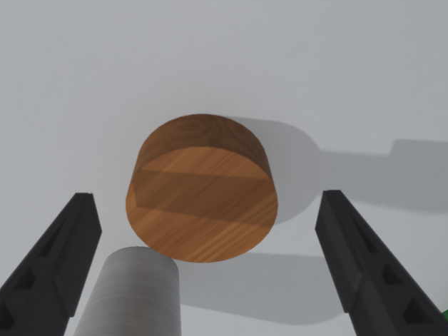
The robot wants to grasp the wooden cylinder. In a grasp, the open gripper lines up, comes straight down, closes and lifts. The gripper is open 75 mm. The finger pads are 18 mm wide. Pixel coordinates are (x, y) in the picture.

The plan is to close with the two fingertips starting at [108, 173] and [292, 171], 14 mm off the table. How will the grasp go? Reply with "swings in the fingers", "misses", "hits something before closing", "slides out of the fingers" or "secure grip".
secure grip
